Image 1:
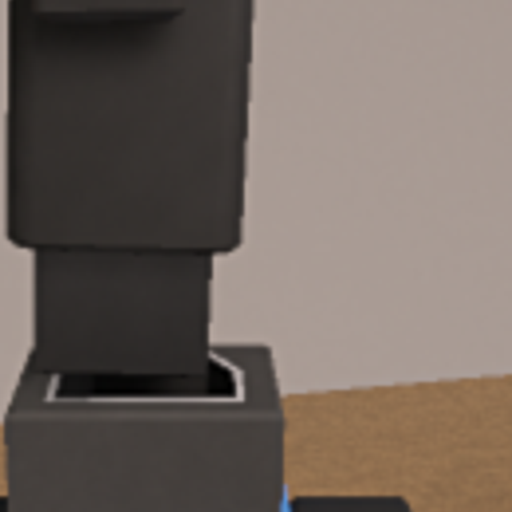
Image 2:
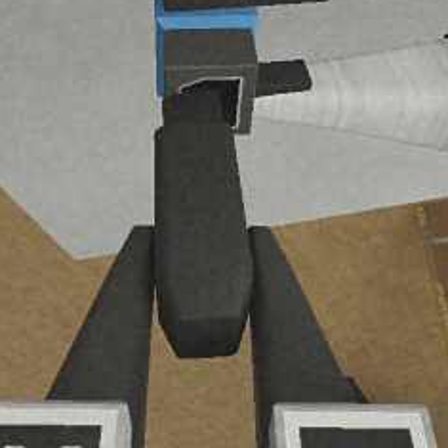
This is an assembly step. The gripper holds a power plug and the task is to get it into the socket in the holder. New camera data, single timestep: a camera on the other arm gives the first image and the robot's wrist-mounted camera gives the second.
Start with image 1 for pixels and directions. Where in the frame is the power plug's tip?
(121, 355)
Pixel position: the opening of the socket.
(147, 376)
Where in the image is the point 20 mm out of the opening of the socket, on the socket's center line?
(145, 117)
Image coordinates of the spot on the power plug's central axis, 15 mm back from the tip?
(126, 168)
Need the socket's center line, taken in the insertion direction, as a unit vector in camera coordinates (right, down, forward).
[0.00, 0.93, 0.37]
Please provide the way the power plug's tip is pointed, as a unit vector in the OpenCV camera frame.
[-0.04, 0.93, 0.38]
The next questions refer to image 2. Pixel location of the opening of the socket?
(209, 103)
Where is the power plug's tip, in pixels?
(190, 114)
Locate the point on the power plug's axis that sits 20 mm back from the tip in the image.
(197, 202)
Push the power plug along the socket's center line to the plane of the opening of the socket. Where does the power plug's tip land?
(190, 112)
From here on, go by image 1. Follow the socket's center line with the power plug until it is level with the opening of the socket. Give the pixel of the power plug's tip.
(121, 362)
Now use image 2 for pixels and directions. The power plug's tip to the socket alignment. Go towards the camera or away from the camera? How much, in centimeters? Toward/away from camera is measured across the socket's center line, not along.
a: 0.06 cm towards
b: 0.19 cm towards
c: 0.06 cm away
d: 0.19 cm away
b
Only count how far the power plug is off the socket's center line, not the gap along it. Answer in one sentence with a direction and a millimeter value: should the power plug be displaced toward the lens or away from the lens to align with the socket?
It should be displaced 1.9 mm toward the lens.
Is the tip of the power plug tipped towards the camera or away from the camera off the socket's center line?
away
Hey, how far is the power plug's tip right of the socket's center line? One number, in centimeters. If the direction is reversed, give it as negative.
-0.38
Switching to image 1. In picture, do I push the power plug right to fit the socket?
Yes
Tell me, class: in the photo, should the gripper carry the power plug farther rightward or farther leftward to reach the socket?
It should carry it farther rightward.
